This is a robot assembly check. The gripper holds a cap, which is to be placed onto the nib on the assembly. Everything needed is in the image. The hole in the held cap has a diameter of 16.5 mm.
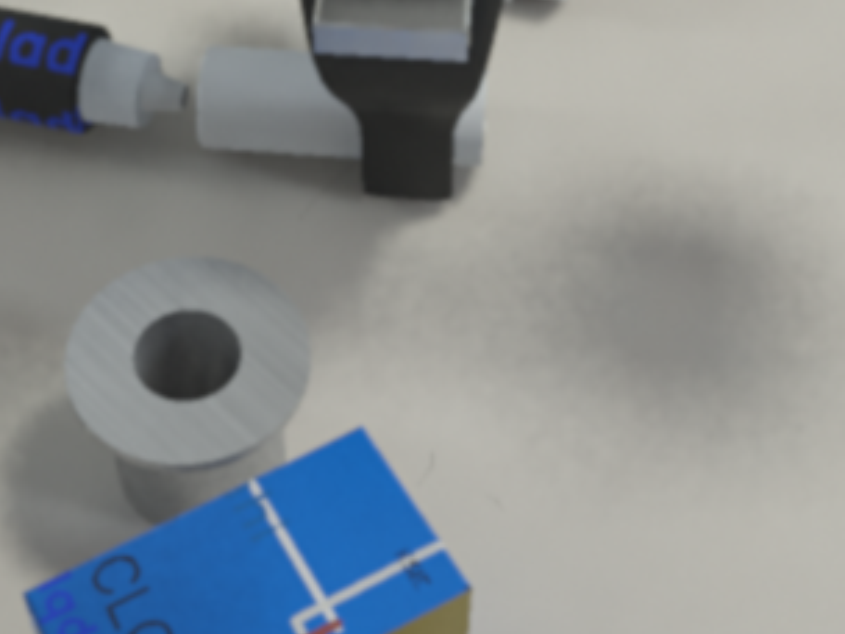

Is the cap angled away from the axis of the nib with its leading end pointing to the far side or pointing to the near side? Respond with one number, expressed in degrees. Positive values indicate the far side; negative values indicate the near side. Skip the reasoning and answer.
-6

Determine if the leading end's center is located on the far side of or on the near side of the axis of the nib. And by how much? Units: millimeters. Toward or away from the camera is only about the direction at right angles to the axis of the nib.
1.8 mm to the far side

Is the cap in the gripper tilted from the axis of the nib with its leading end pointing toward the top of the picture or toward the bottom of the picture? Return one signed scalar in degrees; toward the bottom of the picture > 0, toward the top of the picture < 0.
7

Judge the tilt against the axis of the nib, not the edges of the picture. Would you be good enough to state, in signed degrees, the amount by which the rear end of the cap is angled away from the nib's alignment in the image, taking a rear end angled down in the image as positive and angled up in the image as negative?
-7°

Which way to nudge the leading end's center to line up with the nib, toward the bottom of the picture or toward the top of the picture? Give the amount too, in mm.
0.8 mm down

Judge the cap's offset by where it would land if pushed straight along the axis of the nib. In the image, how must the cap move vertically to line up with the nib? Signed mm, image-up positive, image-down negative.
-0.8 mm
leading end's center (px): [206, 96]
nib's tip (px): [185, 96]
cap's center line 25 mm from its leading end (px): [343, 104]
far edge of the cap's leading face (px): [214, 98]
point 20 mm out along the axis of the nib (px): [291, 117]
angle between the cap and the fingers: 90°
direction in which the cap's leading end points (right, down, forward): [-0.98, -0.05, 0.18]
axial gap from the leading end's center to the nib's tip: 3.3 mm
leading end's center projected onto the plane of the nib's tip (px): [188, 93]
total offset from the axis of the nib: 2.0 mm
